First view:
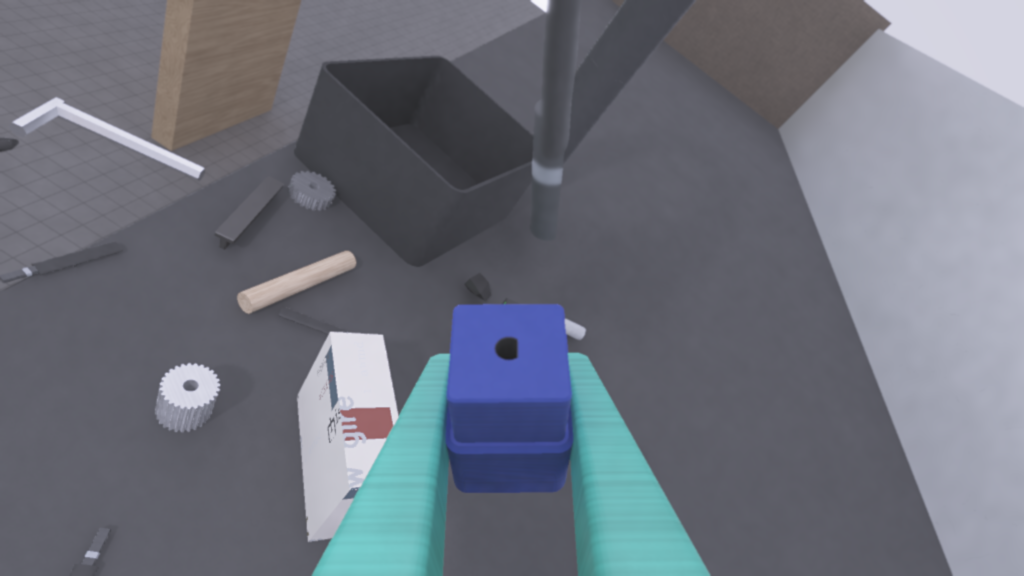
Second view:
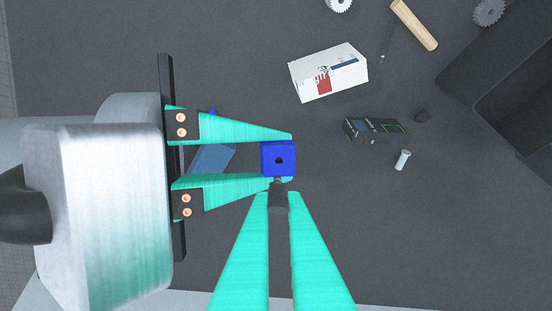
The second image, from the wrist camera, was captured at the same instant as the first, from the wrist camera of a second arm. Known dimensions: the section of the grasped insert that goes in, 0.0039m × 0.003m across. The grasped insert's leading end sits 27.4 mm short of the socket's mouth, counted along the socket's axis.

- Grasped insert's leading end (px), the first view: x=546, y=229
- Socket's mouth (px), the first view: x=508, y=348
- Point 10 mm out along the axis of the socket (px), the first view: x=508, y=307
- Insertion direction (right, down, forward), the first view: [0.00, 0.66, 0.75]
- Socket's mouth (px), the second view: x=279, y=161
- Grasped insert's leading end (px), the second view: x=277, y=178
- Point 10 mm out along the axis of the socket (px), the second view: x=280, y=163
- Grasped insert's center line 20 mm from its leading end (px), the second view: x=277, y=188
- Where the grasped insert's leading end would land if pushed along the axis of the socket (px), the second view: x=274, y=168
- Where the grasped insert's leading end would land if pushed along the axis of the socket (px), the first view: x=537, y=361
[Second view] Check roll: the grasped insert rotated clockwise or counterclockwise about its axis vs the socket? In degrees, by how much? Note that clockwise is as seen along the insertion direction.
7° clockwise
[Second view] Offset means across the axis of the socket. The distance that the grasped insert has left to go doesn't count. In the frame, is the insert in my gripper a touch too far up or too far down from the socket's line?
down
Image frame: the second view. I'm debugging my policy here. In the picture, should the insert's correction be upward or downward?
Upward
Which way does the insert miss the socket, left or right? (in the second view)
left
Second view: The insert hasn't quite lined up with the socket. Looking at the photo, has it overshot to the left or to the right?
It has overshot to the left.
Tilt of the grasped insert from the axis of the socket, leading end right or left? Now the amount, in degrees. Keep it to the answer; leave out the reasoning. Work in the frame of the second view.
3° right
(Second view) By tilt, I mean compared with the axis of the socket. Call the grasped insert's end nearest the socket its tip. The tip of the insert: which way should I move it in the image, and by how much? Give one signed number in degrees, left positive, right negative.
3°
